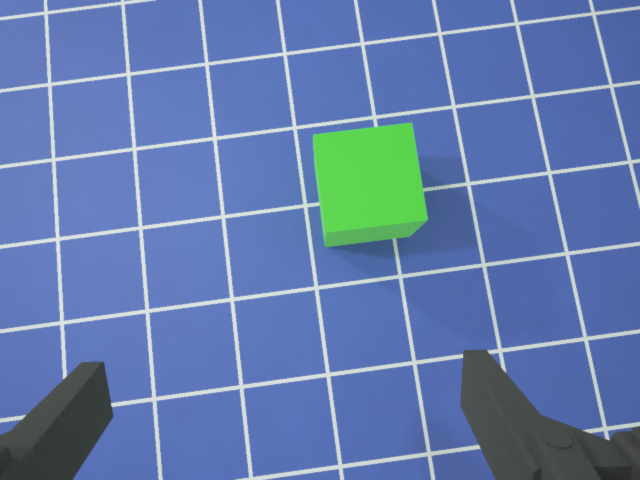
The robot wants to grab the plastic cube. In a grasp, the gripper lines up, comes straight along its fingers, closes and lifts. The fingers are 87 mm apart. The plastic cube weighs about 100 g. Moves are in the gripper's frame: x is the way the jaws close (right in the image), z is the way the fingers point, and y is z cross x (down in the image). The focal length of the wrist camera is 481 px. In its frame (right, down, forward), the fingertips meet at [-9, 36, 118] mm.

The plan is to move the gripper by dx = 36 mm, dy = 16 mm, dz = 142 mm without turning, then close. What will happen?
The fingers miss it, and close on air.
